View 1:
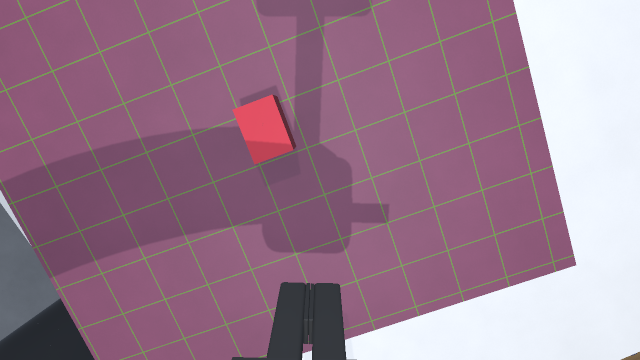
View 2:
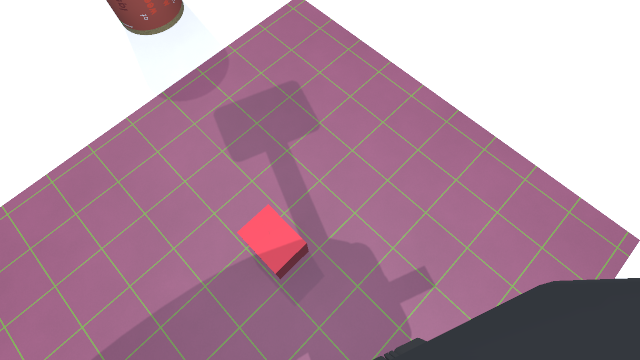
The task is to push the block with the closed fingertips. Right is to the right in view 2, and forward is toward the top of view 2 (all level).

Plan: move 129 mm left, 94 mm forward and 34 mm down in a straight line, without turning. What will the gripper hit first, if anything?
Nothing
